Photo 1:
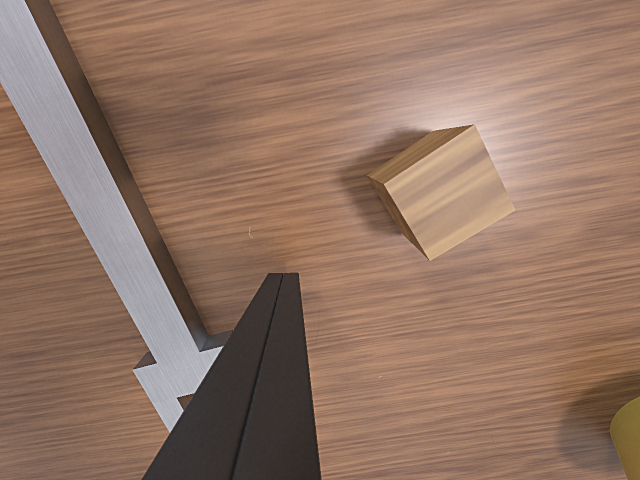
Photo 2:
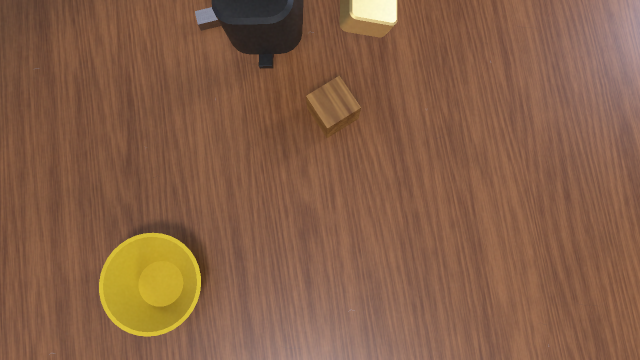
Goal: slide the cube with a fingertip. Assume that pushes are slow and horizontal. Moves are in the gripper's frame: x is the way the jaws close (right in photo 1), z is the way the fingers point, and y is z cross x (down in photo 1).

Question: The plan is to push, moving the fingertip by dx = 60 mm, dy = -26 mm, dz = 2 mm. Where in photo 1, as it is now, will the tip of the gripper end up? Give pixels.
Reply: (413, 226)

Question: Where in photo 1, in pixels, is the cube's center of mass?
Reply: (431, 190)

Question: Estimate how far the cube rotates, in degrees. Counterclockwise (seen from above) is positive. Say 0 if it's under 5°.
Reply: 24

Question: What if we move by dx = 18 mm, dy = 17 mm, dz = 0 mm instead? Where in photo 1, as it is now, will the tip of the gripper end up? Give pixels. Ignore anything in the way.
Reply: (320, 308)

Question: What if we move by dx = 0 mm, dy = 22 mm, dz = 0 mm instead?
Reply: (286, 318)

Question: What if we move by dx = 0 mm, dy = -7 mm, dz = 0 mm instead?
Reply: (284, 268)
